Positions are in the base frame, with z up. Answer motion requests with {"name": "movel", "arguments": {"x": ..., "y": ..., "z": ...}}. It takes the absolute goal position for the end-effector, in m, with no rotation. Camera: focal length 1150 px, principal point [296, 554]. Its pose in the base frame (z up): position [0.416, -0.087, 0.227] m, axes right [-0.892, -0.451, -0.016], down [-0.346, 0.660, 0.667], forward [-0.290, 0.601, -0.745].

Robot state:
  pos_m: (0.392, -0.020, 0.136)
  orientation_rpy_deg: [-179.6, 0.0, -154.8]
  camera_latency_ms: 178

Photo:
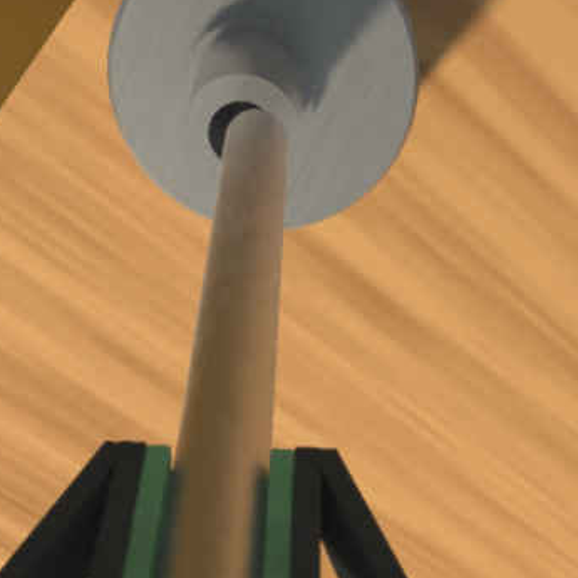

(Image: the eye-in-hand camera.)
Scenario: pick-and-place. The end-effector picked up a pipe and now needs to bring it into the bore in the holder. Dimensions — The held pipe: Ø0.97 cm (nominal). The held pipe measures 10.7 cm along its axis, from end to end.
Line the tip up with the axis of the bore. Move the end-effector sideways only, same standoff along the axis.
{"name": "movel", "arguments": {"x": 0.393, "y": -0.016, "z": 0.136}}
